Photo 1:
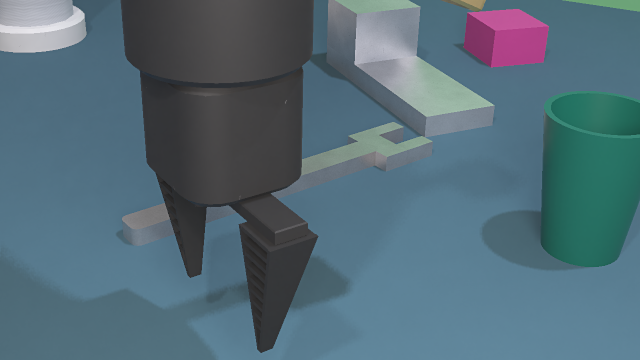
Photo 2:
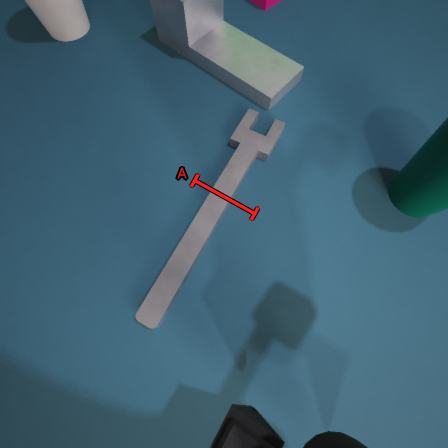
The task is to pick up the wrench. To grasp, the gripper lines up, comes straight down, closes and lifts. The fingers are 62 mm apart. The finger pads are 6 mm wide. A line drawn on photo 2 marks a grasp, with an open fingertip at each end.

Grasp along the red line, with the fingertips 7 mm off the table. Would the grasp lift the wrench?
Yes.
